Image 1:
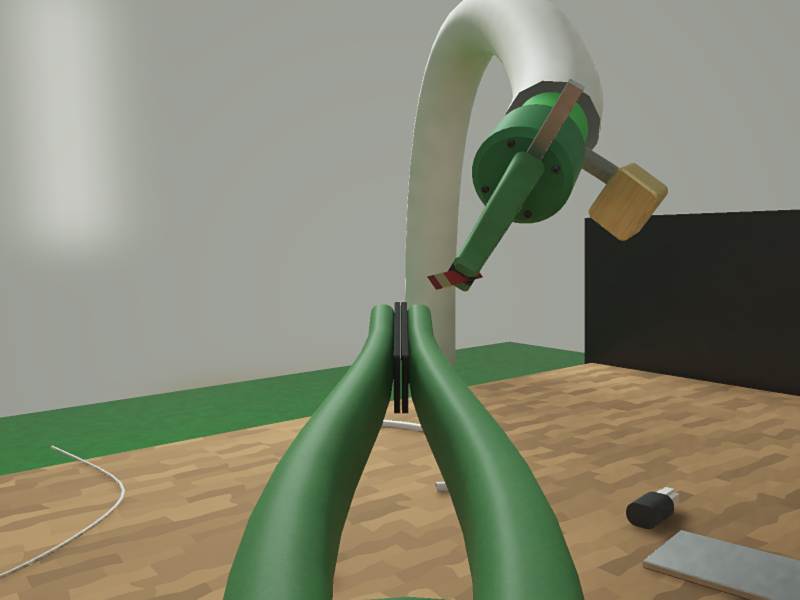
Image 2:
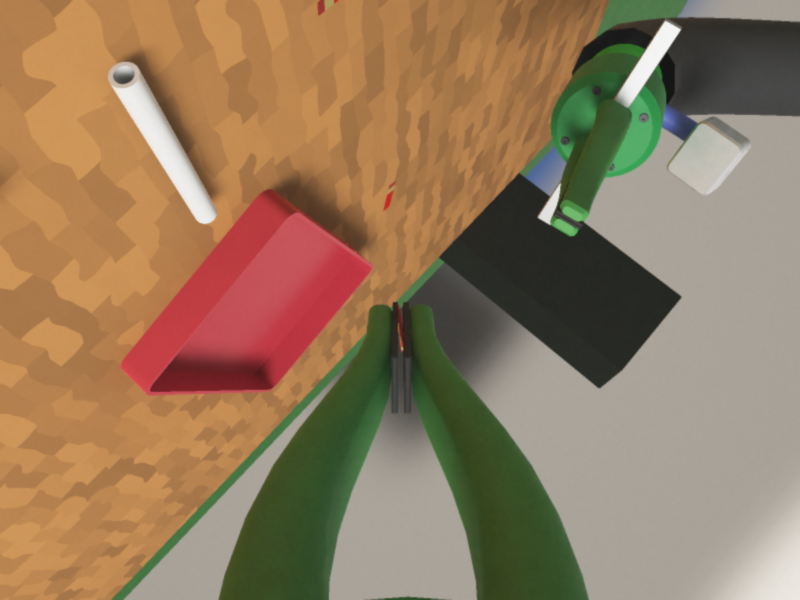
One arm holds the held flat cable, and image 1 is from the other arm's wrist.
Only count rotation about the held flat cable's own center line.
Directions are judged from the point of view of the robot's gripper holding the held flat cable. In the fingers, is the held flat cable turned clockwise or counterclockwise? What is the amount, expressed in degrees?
counterclockwise, 8°
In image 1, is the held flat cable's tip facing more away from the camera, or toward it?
toward
